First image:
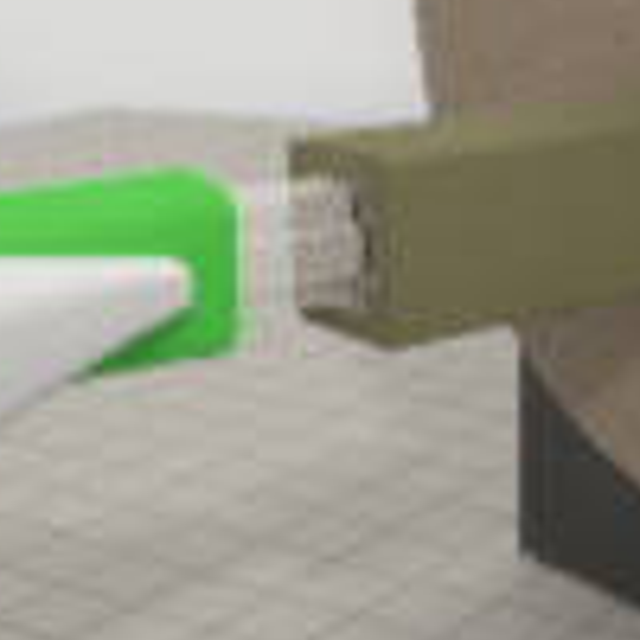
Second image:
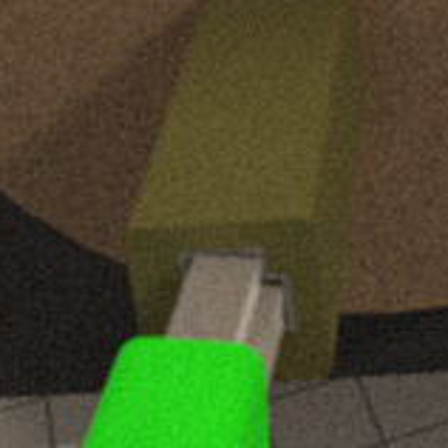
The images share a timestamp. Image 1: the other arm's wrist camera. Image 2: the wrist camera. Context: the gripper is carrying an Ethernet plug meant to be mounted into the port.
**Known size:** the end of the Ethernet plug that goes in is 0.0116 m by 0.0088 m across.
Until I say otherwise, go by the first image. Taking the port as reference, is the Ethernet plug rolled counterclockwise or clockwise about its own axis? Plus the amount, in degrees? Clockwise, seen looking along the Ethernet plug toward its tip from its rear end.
5 degrees clockwise

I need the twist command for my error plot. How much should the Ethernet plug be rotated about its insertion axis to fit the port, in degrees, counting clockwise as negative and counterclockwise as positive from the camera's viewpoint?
5°
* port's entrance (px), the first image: (339, 243)
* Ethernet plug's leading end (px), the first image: (337, 237)
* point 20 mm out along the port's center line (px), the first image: (172, 274)
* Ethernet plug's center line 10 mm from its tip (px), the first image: (253, 251)
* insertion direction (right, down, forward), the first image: [0.85, -0.23, 0.47]
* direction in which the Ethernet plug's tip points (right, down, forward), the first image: [0.88, -0.21, 0.42]
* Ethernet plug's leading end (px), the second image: (229, 302)
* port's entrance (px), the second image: (229, 305)
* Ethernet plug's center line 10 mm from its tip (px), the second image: (208, 371)
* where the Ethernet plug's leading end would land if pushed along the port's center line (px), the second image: (230, 299)
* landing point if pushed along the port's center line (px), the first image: (340, 237)

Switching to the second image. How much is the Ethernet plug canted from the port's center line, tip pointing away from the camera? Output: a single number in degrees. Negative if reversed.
-1
